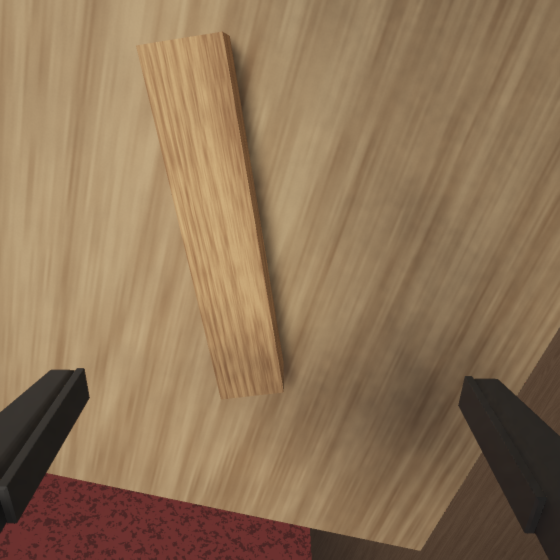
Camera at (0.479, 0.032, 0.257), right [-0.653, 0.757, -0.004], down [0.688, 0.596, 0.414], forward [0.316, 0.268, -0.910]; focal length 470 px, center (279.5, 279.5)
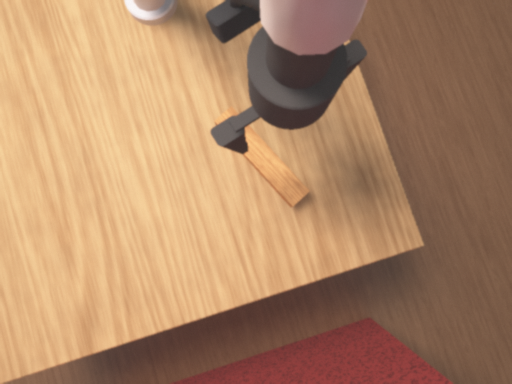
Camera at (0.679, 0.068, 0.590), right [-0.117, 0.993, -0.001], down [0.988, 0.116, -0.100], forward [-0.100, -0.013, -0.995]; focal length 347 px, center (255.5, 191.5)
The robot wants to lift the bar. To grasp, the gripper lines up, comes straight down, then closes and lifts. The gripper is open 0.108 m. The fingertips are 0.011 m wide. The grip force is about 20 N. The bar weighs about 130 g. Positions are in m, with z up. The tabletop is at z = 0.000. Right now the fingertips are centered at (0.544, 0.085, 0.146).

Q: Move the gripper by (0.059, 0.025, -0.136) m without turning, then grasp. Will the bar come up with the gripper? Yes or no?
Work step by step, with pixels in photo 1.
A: Open fingertips: (157, 328) and (334, 332)
Their height above the table: 0.009 m
Way in: clear.
The fingers overlap it by 0.021 m from their tips.
Width at the pads: 0.039 m
Once gripped, the pads press on it about 10° from head-on.
Weight: about 130 g
Center of mass: (224, 236), 0.062 m horizontally from the middle of where it's gripped
The pads can hold that.
Answer: Yes

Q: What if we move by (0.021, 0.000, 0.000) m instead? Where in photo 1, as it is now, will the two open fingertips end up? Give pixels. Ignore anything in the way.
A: (51, 425) and (406, 433)

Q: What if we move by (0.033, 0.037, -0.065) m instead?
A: (173, 384) and (409, 388)
